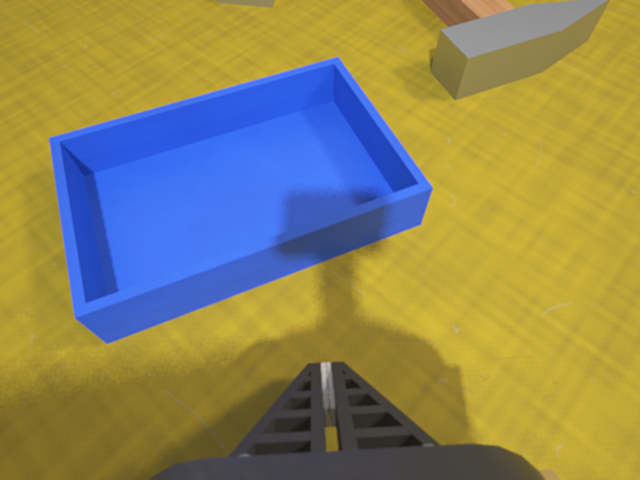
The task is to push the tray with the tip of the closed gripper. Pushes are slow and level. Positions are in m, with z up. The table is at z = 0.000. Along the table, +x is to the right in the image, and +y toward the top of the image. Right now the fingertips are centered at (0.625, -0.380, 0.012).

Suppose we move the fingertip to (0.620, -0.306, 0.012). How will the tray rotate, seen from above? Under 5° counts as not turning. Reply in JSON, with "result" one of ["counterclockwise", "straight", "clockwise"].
{"result": "counterclockwise"}

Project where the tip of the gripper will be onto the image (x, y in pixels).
(312, 197)

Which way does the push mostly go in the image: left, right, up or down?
up
